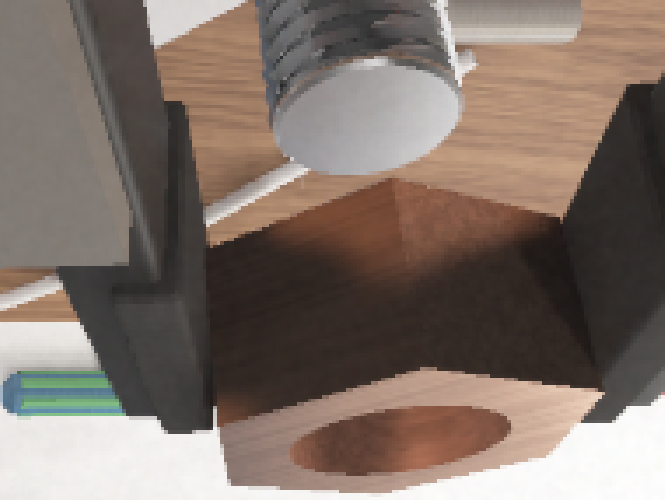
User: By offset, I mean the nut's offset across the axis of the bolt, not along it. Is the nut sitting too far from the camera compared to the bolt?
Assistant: Yes
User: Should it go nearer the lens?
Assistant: Yes
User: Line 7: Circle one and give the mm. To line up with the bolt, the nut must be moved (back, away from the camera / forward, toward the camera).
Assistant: Forward, toward the camera, 5.5 mm
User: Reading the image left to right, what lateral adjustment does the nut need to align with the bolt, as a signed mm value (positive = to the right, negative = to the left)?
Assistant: +2.4 mm
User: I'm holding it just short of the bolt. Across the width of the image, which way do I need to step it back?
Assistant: To the right.
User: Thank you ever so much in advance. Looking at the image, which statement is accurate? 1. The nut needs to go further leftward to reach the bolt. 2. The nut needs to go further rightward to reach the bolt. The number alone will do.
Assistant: 2
